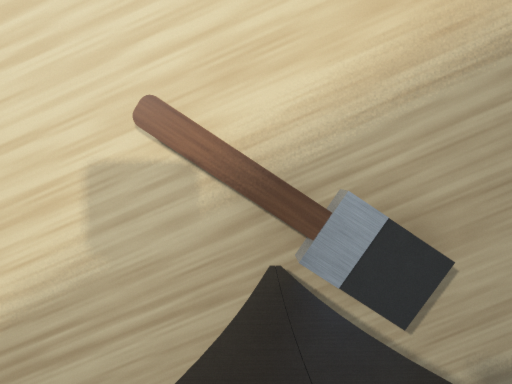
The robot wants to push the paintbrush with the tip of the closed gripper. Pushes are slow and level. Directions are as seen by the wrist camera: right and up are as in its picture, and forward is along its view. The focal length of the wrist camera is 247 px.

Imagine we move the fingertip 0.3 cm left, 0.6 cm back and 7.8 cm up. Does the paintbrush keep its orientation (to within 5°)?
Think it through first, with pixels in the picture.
The push goes from (274, 276) to (271, 137).
In the picture, it goes mostly up.
The center of mass is at (316, 222).
The push's line passes left of the center of mass.
Pushing up, left of the center of mass, turns it clockwise.
Answer: No
